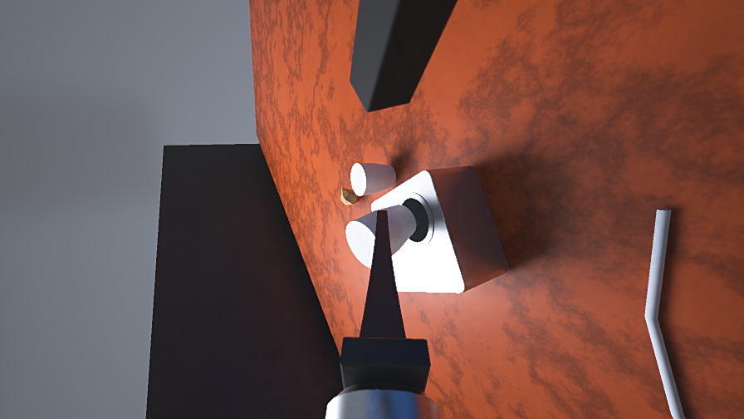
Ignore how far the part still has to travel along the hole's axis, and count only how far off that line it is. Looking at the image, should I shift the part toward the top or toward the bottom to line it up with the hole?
Shift it toward the bottom of the image.
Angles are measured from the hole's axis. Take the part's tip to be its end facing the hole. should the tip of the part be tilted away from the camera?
no
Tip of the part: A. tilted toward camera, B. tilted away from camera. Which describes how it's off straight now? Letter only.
B
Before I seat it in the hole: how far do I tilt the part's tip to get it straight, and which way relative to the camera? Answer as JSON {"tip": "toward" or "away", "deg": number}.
{"tip": "toward", "deg": 7}
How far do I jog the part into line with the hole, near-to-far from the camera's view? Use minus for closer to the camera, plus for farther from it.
-3.9 mm
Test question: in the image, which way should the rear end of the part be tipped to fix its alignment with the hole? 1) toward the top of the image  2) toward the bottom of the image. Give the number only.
1
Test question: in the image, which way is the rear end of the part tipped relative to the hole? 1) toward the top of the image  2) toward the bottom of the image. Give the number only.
2
